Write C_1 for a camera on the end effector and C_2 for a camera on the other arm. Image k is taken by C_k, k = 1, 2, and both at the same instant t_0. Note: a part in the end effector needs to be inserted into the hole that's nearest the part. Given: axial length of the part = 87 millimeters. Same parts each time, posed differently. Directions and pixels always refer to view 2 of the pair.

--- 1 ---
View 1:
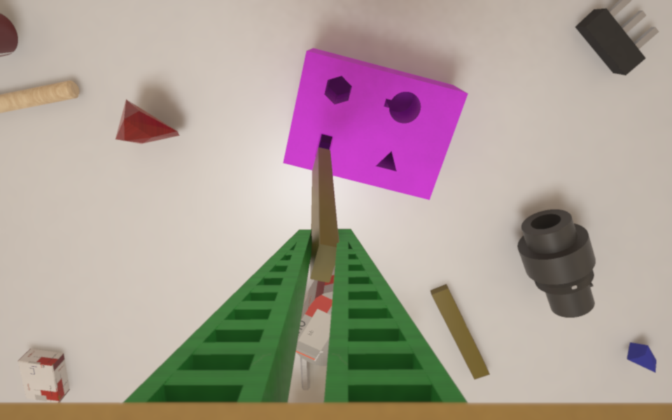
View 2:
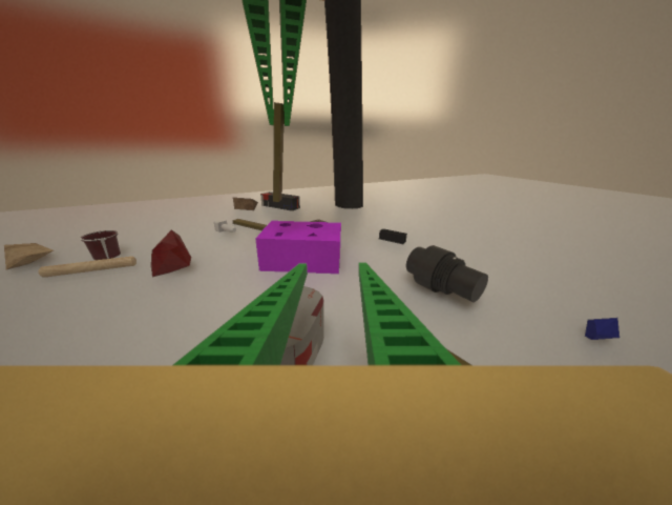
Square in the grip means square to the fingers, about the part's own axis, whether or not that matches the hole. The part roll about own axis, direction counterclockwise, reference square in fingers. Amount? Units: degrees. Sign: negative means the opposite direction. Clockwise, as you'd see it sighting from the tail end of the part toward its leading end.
-16

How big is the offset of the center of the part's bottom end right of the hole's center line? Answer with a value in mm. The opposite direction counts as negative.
1.1
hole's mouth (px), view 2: [278, 233]
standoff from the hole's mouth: 36.2 mm

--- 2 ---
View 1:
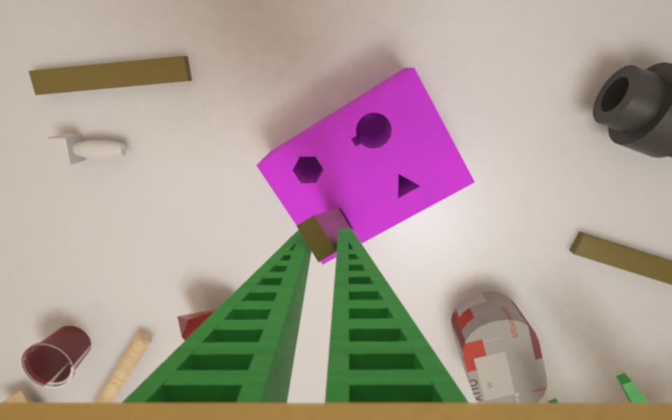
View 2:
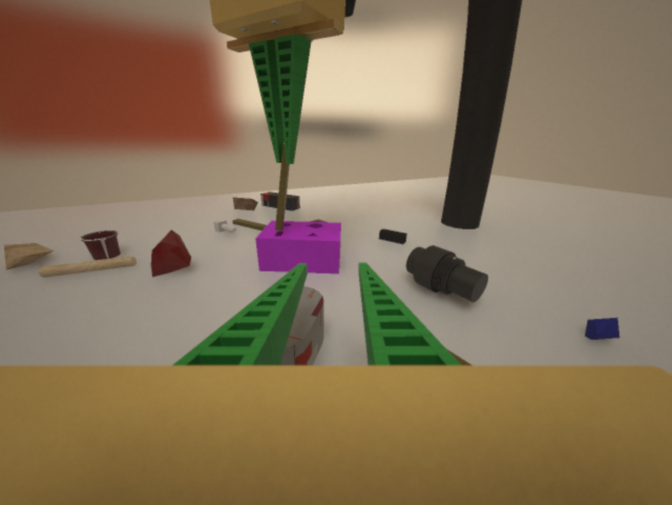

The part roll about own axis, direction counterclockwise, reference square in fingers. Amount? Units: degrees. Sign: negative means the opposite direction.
30

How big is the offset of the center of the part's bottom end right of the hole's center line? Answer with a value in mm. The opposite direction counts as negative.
0.5
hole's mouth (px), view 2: [278, 233]
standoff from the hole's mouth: 3.7 mm

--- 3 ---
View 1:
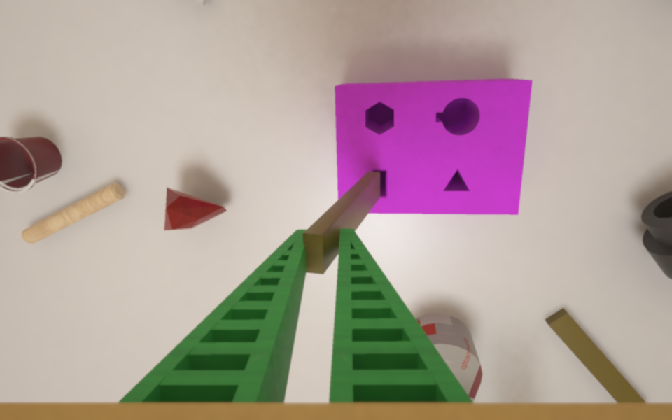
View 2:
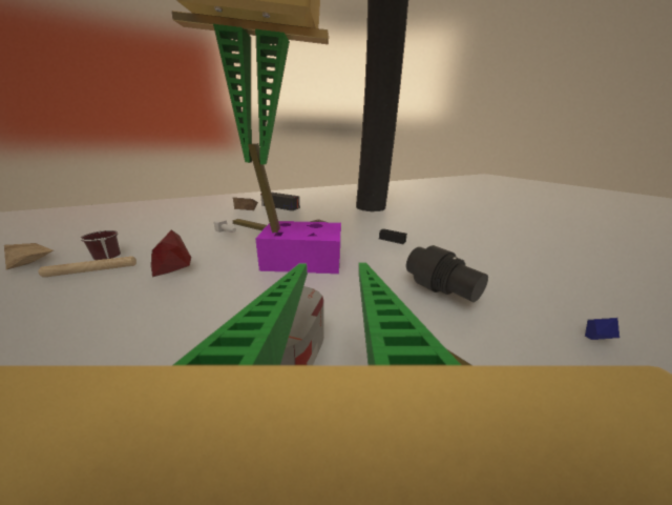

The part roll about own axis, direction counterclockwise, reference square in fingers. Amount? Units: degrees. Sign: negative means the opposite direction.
0

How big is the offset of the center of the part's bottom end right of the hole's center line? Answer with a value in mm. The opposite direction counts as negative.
-2.5
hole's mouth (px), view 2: [278, 233]
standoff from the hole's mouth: 3.5 mm

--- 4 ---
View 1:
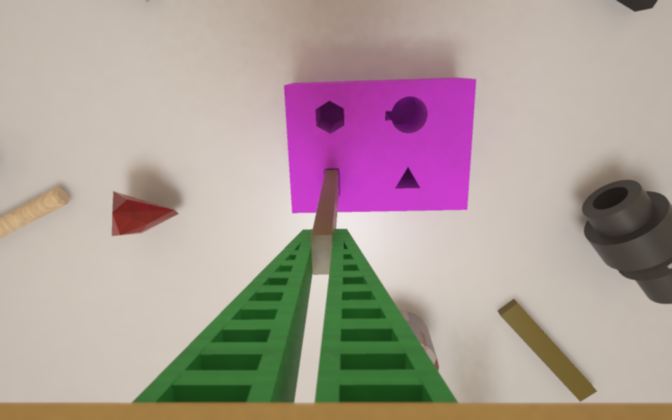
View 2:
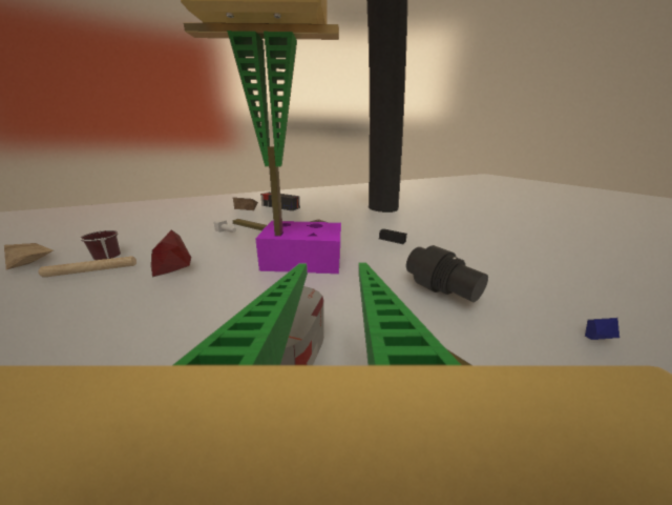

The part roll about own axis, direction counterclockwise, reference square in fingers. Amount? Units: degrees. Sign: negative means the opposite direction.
0

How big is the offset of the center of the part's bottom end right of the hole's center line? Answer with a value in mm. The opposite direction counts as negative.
0.0
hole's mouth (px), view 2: [278, 233]
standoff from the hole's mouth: 0.2 mm

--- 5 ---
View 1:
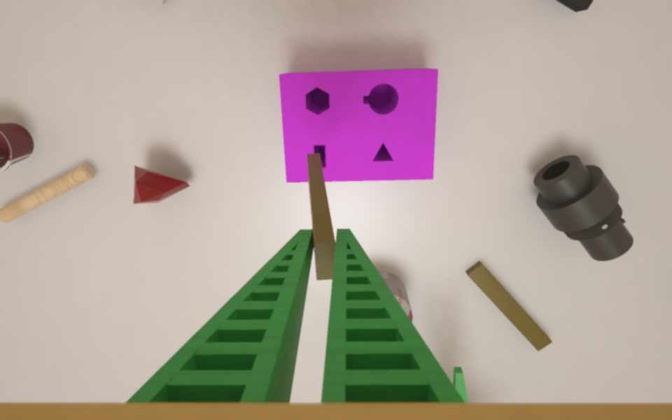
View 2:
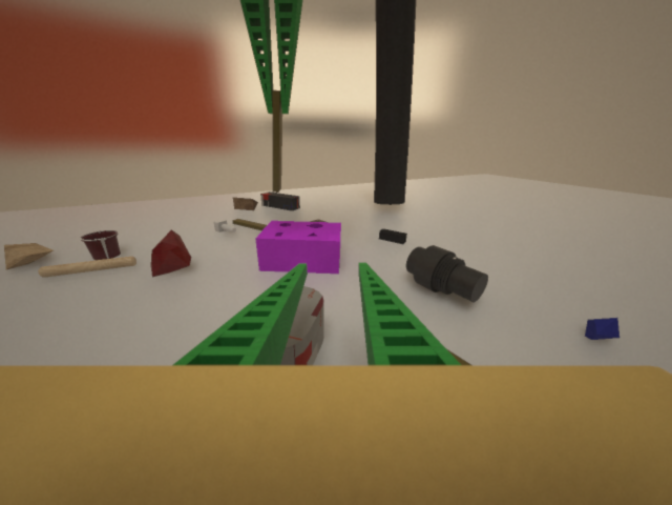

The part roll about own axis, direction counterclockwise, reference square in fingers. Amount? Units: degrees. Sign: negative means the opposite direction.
0

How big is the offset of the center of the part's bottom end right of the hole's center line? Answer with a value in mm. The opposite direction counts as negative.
1.3
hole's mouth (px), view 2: [278, 233]
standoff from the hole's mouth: 45.7 mm
